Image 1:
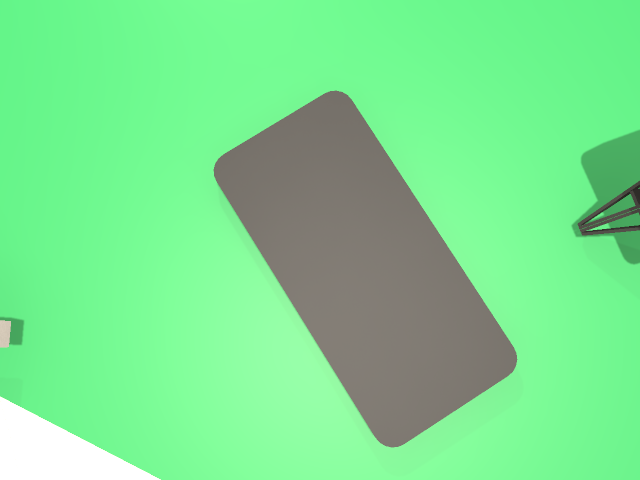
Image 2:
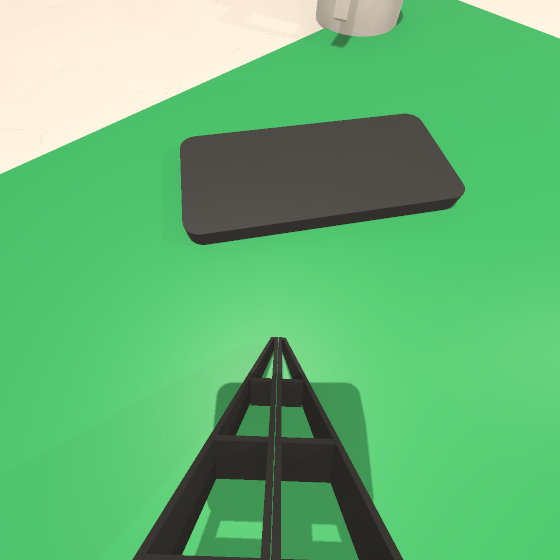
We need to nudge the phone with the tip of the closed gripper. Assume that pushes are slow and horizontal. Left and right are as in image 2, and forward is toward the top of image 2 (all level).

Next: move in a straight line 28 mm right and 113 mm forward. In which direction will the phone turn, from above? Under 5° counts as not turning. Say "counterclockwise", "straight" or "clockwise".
straight

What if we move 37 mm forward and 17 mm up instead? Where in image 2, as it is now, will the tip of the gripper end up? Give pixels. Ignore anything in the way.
[278, 253]
